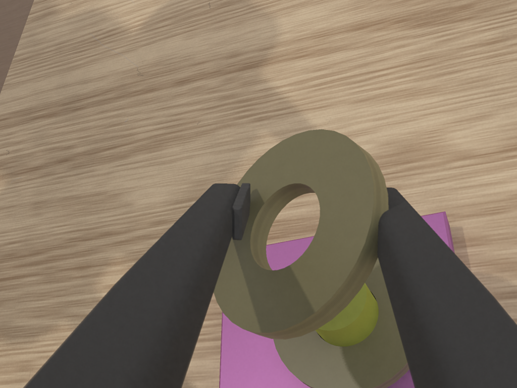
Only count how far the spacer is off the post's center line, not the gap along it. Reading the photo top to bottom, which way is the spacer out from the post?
Toward the bottom
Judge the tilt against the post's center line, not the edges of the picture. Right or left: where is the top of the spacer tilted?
left
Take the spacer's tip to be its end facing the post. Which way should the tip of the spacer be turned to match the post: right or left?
Left
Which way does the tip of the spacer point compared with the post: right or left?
Right
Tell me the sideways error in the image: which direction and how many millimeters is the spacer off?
Right, 5.0 mm
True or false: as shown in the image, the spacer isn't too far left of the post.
True
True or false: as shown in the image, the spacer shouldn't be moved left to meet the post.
False
